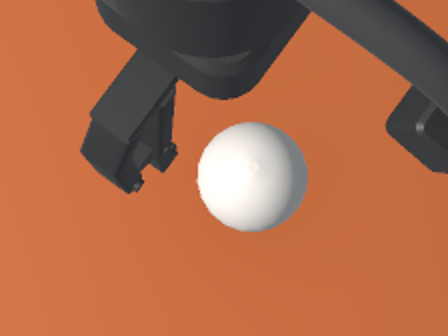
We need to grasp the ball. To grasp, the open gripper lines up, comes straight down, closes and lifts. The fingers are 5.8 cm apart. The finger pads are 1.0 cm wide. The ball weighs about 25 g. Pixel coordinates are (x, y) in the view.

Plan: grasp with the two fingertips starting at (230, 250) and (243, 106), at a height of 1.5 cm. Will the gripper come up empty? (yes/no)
no
